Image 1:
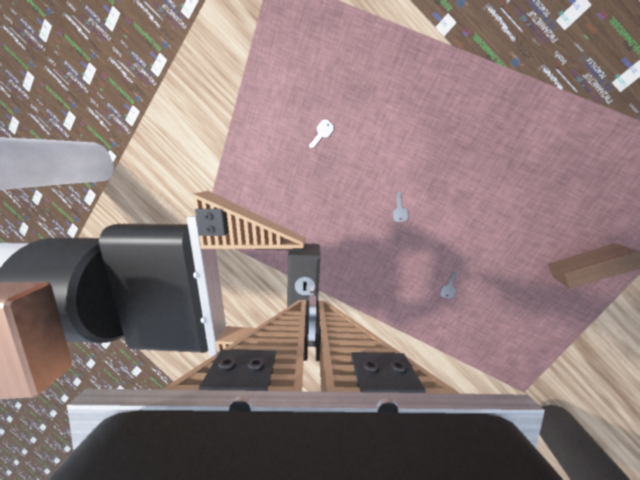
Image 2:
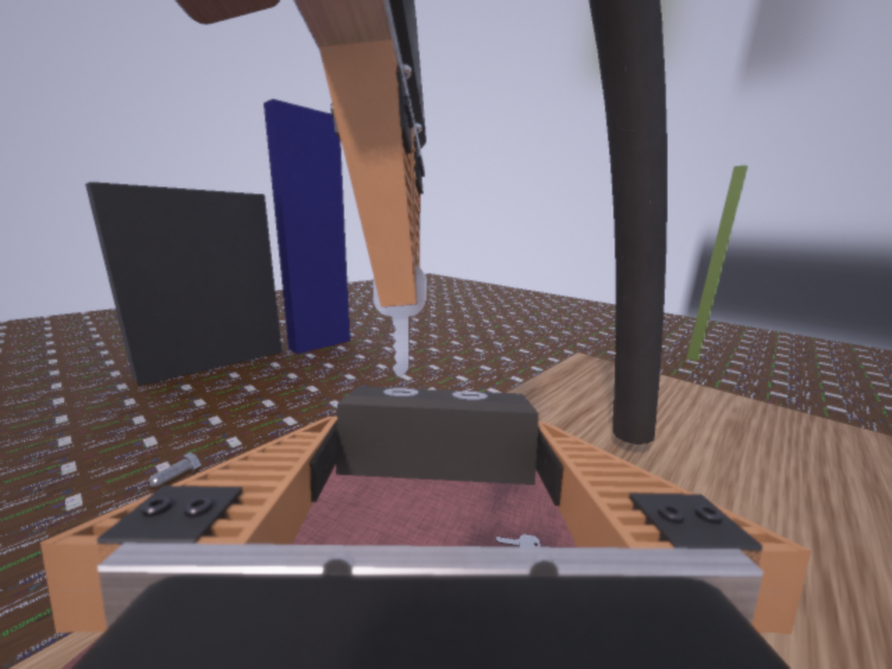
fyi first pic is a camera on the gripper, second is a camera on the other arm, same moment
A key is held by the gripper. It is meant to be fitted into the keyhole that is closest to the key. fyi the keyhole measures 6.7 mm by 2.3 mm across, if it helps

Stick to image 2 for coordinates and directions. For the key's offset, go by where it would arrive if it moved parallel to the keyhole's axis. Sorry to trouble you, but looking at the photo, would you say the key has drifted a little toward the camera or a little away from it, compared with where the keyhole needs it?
away

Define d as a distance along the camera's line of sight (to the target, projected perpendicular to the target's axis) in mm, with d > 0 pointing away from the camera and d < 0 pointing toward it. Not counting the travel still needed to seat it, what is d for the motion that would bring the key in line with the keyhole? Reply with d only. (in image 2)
-4.2

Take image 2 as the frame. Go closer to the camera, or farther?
Closer.

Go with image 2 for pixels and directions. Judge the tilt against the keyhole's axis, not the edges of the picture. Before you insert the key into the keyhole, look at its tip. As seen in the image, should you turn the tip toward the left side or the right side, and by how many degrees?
The left side, 2 degrees

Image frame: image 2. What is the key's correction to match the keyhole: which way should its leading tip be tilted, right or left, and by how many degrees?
Left, 2 degrees
